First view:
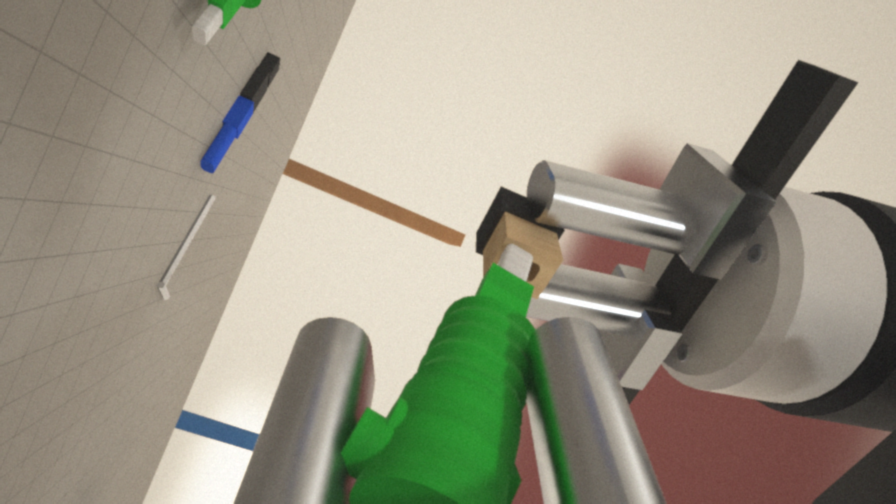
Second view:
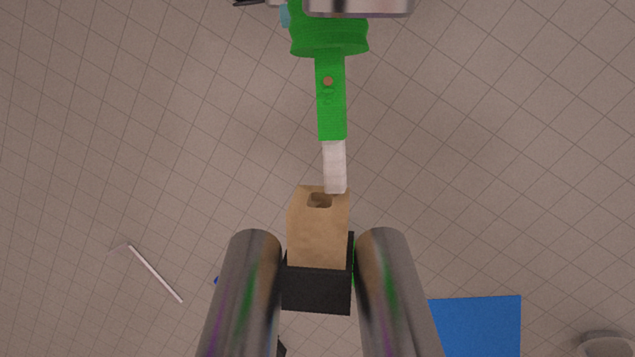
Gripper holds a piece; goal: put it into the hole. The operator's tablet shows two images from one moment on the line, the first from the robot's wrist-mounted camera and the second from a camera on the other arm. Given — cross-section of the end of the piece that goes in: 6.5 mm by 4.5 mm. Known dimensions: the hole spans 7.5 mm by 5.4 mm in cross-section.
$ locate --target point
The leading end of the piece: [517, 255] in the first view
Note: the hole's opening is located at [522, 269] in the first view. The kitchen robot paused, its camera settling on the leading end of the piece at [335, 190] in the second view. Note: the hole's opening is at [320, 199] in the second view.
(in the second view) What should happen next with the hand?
Tilt the piece's tail end 4° right and 13° towards the camera, pivoting on its leading end. Roll it 2° counterclockwise, as seen from its tail end. Move the piece 3 mm left and 3 mm towards the camera. Then push it straight in.
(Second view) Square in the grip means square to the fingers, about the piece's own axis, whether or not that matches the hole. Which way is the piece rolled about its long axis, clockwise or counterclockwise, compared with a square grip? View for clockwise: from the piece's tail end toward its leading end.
clockwise
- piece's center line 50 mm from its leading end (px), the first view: [458, 421]
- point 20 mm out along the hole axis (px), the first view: [529, 323]
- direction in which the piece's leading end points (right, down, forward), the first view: [0.29, -0.48, 0.83]
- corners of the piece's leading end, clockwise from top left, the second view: [327, 187], [347, 187], [344, 193], [323, 194]
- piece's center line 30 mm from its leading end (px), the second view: [329, 49]
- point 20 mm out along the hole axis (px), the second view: [320, 108]
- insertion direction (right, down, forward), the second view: [0.00, 0.92, 0.40]
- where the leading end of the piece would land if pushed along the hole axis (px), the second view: [335, 194]
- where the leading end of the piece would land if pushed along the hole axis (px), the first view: [517, 253]
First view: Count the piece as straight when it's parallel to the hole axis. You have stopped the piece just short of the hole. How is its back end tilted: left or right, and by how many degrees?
Left, 13°
